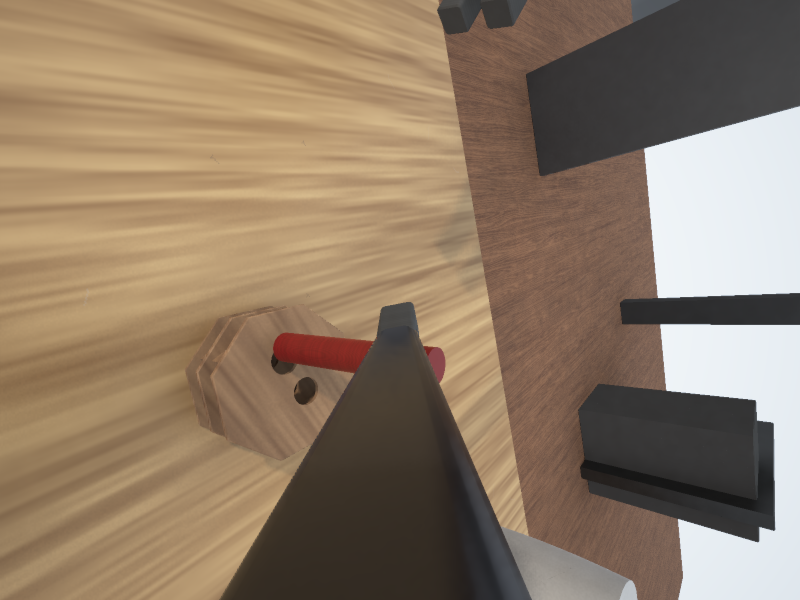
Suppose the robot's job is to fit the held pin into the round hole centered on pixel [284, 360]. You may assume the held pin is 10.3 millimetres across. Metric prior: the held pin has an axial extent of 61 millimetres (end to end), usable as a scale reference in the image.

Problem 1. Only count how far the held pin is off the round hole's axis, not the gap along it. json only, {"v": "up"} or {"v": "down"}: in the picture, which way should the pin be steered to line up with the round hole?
{"v": "down"}
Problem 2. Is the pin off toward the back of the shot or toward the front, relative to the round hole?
Toward the front
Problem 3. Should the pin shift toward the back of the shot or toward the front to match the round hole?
Toward the back
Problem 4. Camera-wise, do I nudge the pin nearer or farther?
farther
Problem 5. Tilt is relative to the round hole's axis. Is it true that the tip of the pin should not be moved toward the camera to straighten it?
Yes
